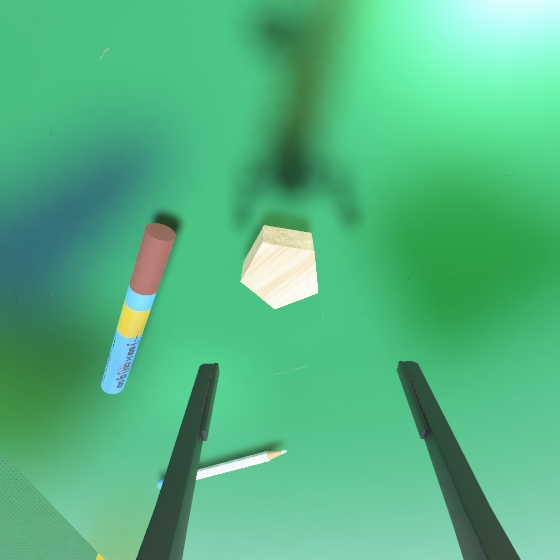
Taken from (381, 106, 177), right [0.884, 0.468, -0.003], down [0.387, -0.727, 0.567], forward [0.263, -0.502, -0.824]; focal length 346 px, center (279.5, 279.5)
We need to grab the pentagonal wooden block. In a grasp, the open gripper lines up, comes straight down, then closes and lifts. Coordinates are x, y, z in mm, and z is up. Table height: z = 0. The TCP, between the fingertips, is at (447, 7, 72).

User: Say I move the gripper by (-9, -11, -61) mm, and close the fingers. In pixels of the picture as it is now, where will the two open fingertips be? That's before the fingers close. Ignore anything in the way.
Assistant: (212, 294) and (344, 292)

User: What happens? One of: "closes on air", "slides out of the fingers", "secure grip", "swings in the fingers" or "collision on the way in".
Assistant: slides out of the fingers
